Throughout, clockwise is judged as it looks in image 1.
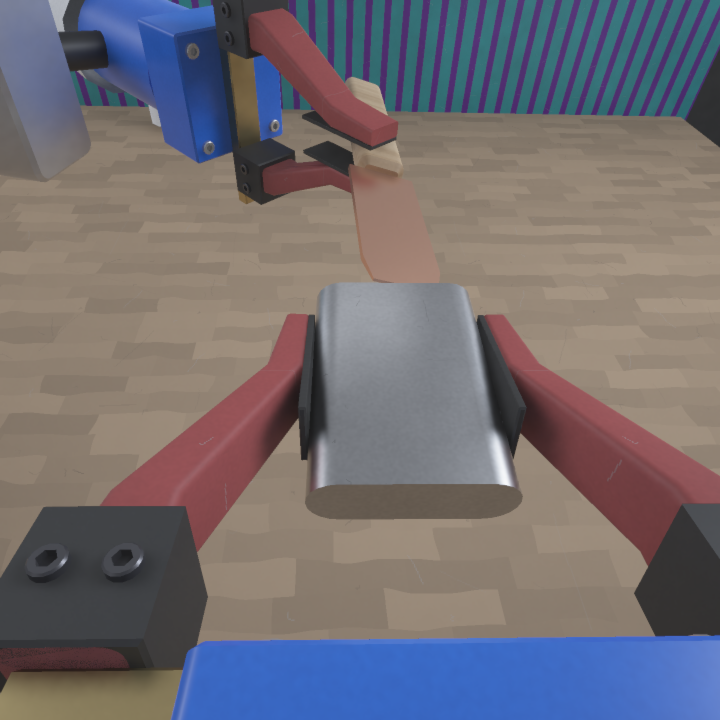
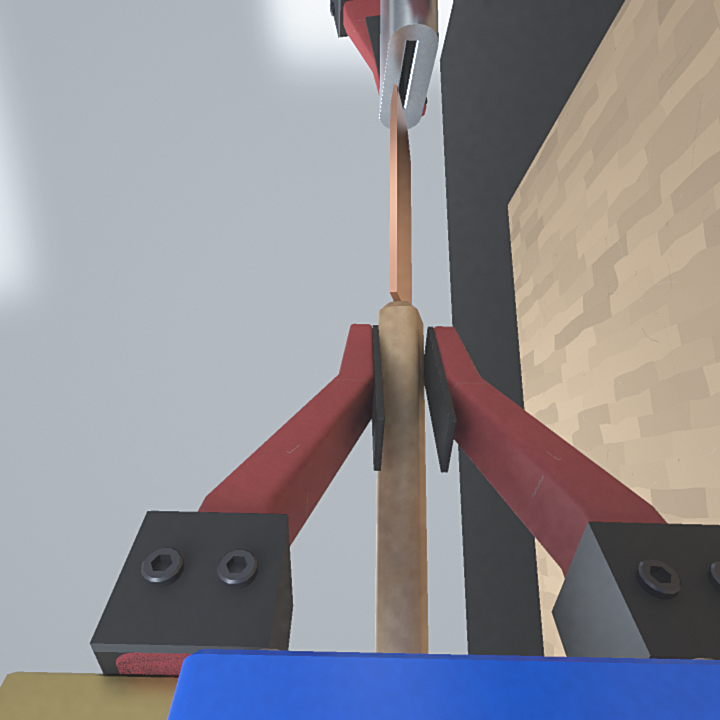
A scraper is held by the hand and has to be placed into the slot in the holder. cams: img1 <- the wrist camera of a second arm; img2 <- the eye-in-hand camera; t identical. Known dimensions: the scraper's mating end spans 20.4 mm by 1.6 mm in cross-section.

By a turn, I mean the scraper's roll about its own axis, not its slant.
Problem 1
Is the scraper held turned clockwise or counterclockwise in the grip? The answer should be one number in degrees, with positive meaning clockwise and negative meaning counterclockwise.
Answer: 16

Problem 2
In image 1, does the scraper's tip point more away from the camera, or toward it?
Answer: toward
